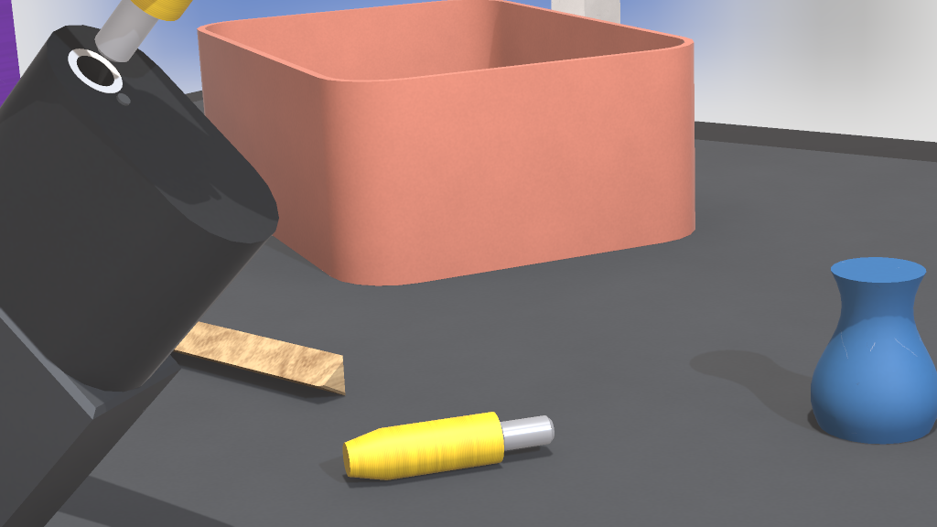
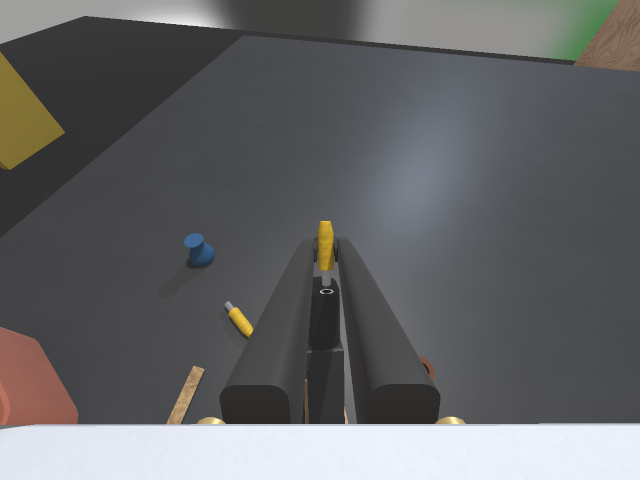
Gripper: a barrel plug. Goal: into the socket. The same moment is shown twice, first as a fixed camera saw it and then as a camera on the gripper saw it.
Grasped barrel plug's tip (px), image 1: (109, 52)
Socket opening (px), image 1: (95, 71)
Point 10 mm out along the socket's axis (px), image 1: (132, 20)
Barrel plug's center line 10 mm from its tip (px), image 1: (146, 0)
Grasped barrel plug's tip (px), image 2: (326, 285)
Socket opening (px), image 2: (326, 291)
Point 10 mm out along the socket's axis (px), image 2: (326, 276)
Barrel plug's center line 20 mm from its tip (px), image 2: (325, 254)
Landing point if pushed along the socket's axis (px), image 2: (326, 291)
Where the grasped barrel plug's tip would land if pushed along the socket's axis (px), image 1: (95, 71)
